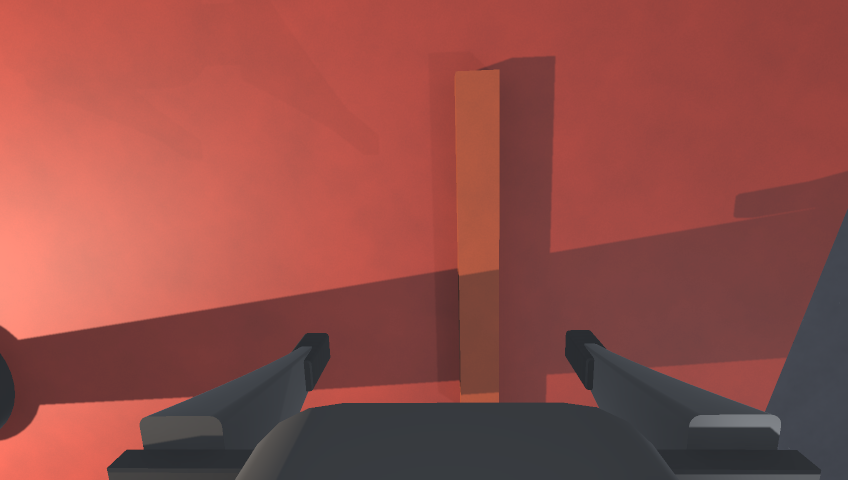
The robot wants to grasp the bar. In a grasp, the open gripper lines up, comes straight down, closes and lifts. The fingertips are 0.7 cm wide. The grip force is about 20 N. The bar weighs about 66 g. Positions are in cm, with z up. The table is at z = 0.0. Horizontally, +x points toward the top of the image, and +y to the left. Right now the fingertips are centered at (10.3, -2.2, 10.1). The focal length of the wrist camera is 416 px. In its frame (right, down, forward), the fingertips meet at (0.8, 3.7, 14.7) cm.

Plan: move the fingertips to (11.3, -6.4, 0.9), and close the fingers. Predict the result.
It's held firmly, and lifts cleanly.

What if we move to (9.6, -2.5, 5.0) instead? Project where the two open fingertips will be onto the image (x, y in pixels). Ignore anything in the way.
(364, 312) and (538, 309)

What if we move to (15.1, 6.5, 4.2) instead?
(179, 195) and (349, 191)

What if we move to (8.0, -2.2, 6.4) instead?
(353, 355) and (536, 353)

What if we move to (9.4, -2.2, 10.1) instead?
(330, 367) and (563, 366)

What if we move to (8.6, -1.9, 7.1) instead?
(341, 351) and (532, 349)

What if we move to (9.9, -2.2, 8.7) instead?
(339, 339) and (553, 337)

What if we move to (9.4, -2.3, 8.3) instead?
(345, 347) and (552, 345)

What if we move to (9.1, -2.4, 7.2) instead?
(353, 341) and (548, 339)
